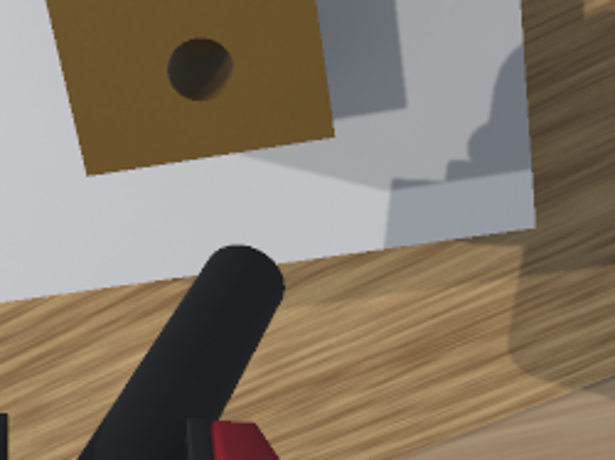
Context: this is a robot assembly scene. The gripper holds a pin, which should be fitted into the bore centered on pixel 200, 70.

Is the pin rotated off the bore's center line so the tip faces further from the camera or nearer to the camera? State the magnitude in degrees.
4° nearer
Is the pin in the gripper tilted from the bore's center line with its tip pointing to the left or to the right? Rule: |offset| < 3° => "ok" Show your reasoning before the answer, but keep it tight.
Tip at (244, 281)
20 mm back along its center line: (175, 397)
If it were straight, that would be at (246, 393)
The difference has a component of 71.1 px to the left
At about 11.75 px/mm, that's 71.1 / 11.75 = 6.1 mm
Its back end leans asin(6.1 / 20) = 18° that way, so its tip points to the right
=> right
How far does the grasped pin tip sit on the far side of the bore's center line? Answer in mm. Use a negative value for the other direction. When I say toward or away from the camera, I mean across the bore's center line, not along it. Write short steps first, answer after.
Tip at (244, 281), bore at (200, 70)
Gap along the axis ≈ 45.0 mm
Pushed straight in, it lands at (240, 123)
Its miss has a component of 52.9 px further from the camera
Scale that way ≈ 7.08 px/mm
Offset = 52.9 / 7.08 = 7.5 mm
=> 7.5
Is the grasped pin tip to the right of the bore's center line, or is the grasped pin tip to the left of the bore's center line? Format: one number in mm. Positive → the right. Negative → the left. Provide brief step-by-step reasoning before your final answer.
Tip at (244, 281), bore at (200, 70)
Gap along the axis ≈ 45.0 mm
Pushed straight in, it lands at (240, 123)
Its miss has a component of 41.3 px to the right
Scale that way ≈ 7.5 px/mm
Offset = 41.3 / 7.5 = 5.5 mm
=> 5.5
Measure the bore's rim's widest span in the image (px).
66
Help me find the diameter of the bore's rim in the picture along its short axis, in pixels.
63
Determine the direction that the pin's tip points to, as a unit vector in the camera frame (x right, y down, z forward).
[0.40, -0.45, 0.80]
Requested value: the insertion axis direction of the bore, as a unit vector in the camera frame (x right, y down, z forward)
[0.10, -0.42, 0.90]
